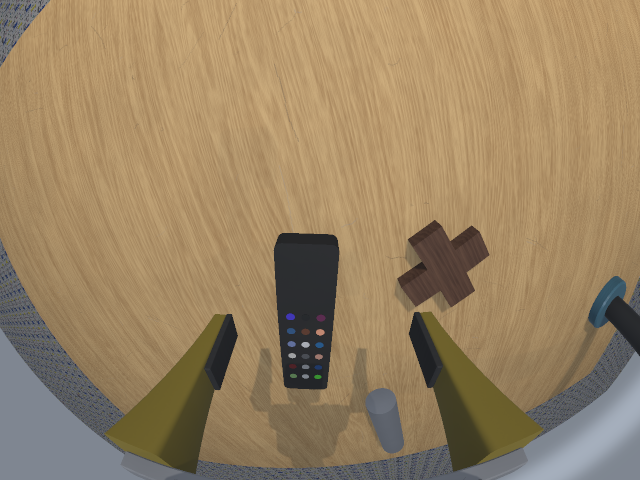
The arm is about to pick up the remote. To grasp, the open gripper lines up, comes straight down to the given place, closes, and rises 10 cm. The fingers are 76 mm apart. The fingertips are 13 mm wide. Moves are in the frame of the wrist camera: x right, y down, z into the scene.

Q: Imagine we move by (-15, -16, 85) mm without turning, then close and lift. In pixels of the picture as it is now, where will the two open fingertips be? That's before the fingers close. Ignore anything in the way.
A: (251, 267) and (353, 266)

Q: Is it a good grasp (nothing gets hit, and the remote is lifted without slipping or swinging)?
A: Yes.
